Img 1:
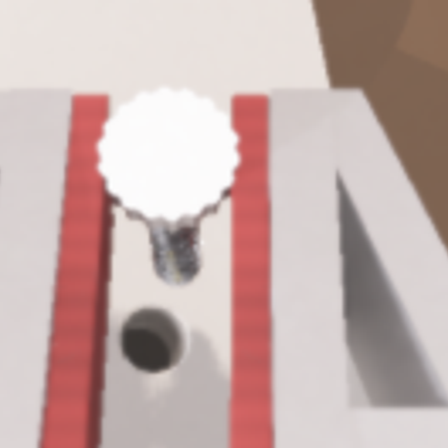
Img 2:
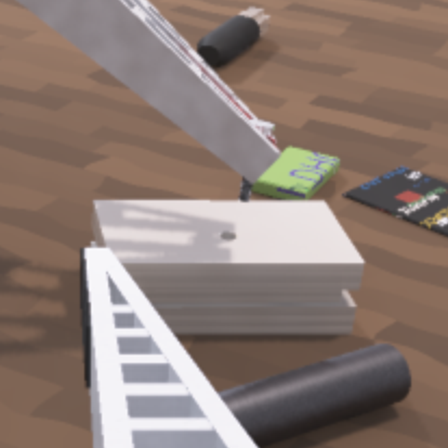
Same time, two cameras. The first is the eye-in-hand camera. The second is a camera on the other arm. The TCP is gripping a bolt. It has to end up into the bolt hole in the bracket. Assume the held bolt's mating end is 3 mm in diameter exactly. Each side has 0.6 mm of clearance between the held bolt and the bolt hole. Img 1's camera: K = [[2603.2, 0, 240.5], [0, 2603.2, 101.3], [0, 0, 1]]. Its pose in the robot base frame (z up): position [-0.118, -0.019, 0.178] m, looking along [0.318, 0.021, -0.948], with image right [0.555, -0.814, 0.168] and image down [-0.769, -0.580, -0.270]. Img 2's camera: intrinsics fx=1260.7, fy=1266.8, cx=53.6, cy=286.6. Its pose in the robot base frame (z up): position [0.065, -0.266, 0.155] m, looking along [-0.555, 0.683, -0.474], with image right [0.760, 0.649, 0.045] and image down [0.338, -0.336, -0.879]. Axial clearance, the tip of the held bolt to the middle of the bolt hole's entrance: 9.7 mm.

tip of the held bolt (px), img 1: (177, 264)
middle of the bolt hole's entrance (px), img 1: (154, 339)
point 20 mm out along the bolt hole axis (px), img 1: (204, 272)
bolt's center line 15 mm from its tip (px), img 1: (170, 180)
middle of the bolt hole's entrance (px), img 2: (228, 235)
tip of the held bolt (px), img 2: (243, 201)
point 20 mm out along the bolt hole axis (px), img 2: (237, 161)
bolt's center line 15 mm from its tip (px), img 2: (255, 141)
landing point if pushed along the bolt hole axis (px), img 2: (239, 236)
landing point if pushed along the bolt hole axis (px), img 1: (154, 296)
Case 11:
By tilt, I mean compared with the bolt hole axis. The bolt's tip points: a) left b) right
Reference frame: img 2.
a
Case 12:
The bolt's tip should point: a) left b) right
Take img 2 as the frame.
b
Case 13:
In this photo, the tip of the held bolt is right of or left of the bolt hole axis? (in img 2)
right
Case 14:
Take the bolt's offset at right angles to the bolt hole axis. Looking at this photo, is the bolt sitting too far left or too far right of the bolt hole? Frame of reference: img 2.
It's sitting too far right.
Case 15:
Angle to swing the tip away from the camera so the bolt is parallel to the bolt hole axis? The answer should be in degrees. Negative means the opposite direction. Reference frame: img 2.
10
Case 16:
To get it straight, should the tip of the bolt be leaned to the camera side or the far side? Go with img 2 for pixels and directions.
Lean it 10° to the far side.
